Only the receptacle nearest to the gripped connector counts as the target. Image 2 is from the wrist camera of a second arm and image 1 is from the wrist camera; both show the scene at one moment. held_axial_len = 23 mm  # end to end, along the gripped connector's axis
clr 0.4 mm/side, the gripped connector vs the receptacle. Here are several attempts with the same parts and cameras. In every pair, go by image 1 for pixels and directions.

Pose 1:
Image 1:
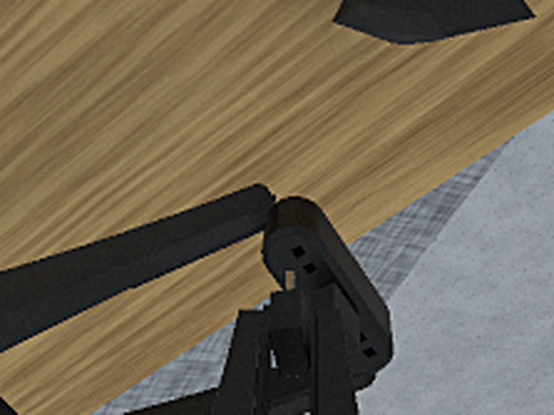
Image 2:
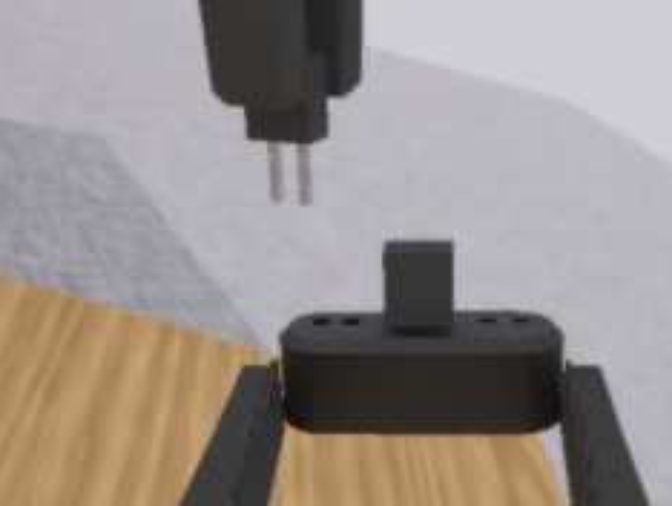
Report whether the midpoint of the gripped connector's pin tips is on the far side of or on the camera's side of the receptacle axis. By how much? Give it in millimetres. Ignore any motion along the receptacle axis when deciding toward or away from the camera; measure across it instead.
6 mm to the camera's side
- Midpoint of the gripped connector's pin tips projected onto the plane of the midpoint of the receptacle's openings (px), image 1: [295, 236]
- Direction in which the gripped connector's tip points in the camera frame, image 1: [0.04, -0.48, 0.88]

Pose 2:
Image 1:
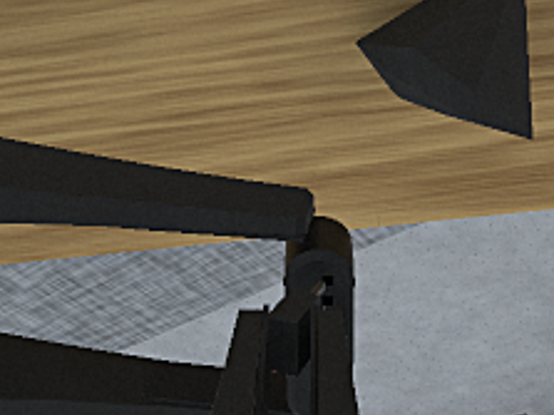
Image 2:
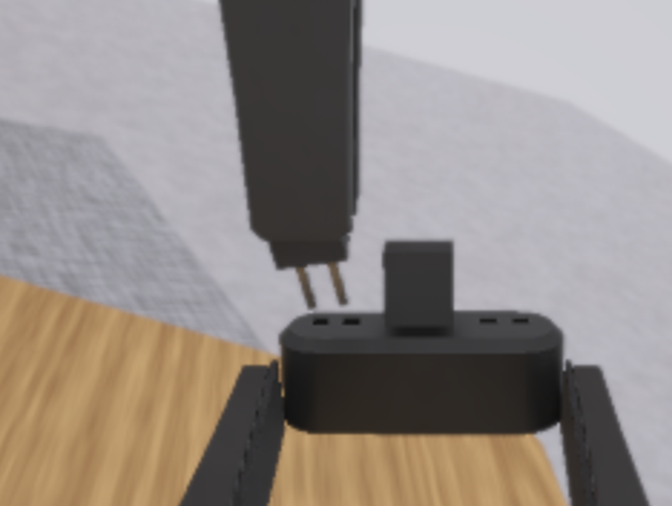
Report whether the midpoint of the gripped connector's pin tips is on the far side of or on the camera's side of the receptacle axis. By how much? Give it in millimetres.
1 mm to the camera's side
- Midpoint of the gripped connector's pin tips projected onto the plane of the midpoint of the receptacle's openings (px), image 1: [321, 287]
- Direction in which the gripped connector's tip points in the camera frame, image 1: [0.36, -0.33, 0.88]

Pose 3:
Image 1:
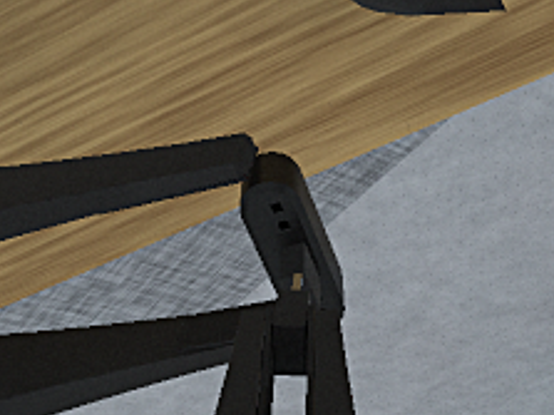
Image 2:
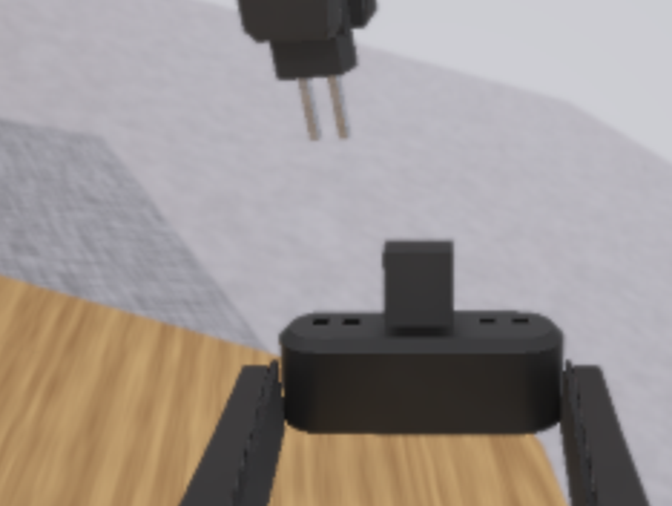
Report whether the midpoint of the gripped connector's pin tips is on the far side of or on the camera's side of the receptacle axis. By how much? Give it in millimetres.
2 mm to the camera's side
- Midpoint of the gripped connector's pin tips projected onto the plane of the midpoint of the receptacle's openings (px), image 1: [297, 211]
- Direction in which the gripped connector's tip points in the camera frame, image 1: [0.09, -0.43, 0.90]
